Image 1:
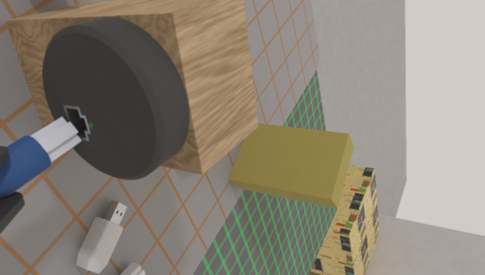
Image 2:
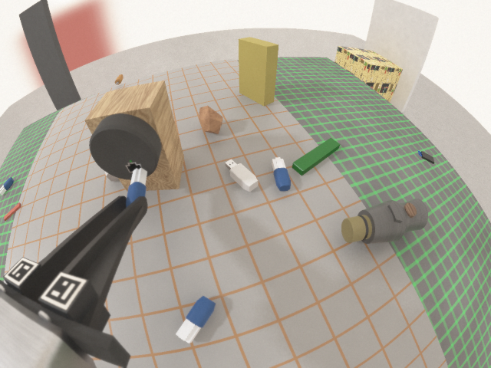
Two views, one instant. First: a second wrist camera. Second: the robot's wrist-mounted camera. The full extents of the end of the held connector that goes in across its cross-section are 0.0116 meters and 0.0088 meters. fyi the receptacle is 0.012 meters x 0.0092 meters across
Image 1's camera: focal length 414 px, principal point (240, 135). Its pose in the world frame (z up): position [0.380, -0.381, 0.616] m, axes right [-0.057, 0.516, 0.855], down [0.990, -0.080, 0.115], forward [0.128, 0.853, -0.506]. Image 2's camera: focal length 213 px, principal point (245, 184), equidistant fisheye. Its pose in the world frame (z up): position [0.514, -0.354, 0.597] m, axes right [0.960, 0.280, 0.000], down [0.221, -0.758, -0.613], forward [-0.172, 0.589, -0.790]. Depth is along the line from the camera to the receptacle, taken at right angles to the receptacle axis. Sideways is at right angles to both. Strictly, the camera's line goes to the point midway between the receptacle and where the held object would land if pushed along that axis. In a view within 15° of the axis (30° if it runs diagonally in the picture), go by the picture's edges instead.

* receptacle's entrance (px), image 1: (76, 123)
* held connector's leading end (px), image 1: (69, 131)
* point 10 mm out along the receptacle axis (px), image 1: (54, 133)
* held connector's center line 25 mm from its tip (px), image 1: (13, 167)
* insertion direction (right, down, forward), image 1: [0.50, -0.42, 0.76]
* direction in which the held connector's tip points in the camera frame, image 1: [0.49, -0.51, 0.71]
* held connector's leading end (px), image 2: (140, 172)
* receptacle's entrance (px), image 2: (134, 168)
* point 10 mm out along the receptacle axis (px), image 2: (131, 177)
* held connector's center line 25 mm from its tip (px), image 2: (135, 197)
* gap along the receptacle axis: 1.1 mm
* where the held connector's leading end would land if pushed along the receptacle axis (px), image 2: (140, 171)
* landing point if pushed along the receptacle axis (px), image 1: (71, 130)
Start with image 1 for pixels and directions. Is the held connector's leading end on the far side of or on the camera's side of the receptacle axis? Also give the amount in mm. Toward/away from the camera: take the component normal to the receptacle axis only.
far side, 5.5 mm
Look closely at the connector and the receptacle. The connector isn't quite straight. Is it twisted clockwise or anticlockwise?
anticlockwise
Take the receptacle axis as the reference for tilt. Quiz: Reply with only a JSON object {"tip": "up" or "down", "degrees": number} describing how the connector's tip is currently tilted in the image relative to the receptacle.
{"tip": "up", "degrees": 5.7}
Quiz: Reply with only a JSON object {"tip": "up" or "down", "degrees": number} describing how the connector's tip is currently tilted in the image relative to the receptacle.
{"tip": "up", "degrees": 5.7}
